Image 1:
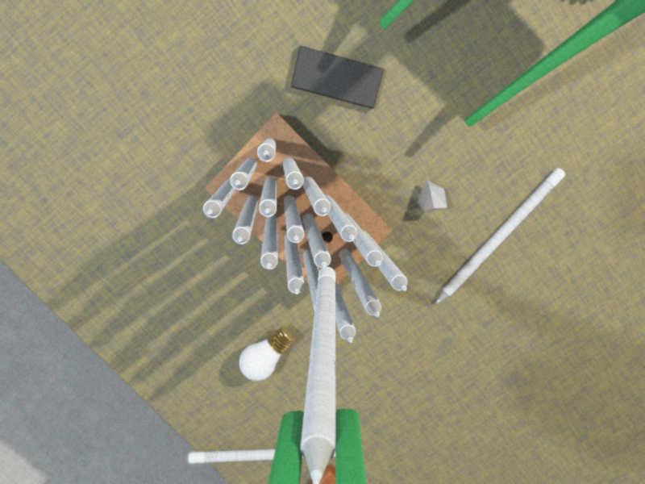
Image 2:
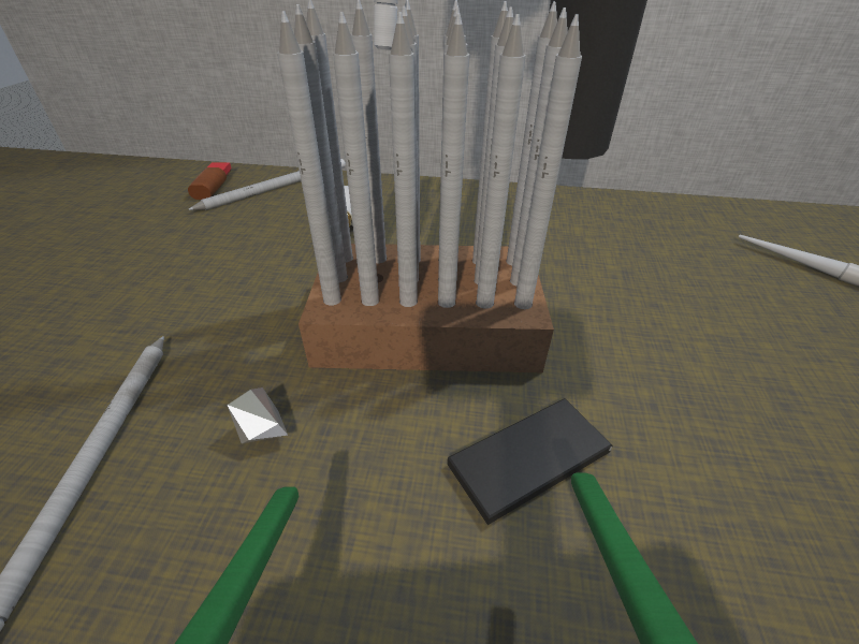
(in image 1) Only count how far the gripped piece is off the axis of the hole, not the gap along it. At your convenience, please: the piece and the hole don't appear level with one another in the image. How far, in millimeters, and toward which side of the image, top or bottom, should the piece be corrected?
Toward the bottom, 4.1 mm

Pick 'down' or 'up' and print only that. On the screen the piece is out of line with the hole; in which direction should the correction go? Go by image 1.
down

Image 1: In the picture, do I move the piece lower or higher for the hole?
Move it lower in the picture.

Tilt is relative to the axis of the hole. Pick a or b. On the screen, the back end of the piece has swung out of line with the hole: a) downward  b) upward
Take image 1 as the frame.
a

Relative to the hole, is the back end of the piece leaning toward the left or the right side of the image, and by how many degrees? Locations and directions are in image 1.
Toward the left side, 6.9 degrees

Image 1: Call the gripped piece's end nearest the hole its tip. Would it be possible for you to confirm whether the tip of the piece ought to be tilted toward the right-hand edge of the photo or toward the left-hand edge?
It ought to be tilted toward the left-hand edge.

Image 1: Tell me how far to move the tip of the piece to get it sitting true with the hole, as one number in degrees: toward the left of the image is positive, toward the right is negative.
6.9°

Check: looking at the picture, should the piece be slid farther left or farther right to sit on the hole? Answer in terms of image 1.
Farther right
